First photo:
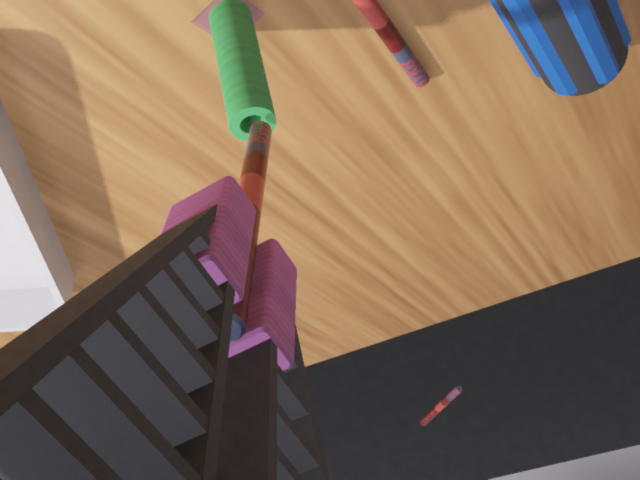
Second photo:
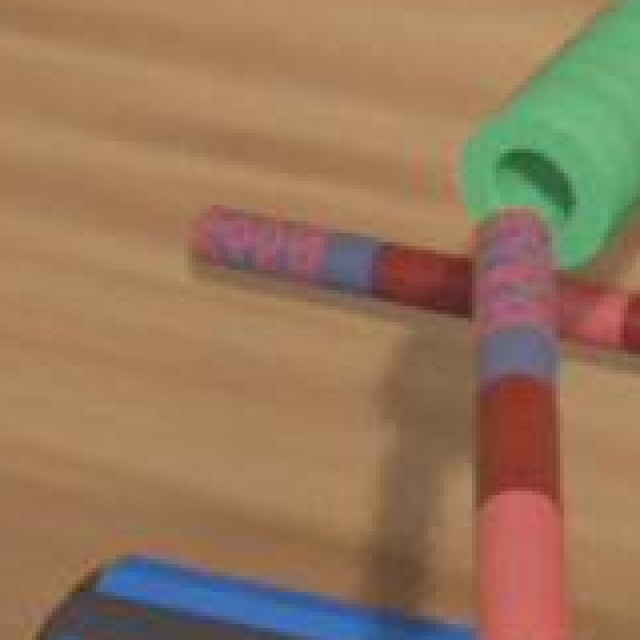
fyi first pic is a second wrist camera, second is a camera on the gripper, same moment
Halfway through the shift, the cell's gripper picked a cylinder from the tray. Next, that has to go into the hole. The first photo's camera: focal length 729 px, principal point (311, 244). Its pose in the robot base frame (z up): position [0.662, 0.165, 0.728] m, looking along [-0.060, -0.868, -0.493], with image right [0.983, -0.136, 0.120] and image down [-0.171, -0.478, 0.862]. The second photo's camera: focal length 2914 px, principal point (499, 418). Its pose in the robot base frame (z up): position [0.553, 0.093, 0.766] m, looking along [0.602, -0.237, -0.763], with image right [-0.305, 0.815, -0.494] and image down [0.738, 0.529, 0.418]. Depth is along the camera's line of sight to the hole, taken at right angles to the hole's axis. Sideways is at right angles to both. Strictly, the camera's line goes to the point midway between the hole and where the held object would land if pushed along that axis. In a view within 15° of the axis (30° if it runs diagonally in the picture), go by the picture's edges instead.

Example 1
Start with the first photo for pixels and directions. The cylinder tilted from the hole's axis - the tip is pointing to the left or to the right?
Right
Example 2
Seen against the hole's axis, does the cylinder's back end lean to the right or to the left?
Left
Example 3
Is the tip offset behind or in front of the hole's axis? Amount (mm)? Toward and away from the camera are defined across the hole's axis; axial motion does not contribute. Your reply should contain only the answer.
0.5 mm in front
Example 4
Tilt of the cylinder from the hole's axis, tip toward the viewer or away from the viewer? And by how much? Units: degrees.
27 degrees away
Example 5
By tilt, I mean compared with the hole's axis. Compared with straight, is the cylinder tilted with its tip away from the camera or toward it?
It's tilted with its tip away from the camera.
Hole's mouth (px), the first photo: (252, 124)
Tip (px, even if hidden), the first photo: (261, 130)
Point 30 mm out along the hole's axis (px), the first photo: (277, 241)
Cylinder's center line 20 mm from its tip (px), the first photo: (254, 169)
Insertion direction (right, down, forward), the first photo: [-0.20, -0.81, 0.55]
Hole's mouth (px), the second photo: (532, 192)
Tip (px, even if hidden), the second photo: (512, 234)
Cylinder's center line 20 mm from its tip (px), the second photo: (517, 447)
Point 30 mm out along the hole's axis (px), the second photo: (261, 462)
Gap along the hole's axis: 2.5 mm
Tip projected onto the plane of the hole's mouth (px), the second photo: (532, 214)
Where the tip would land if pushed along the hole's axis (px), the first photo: (259, 121)
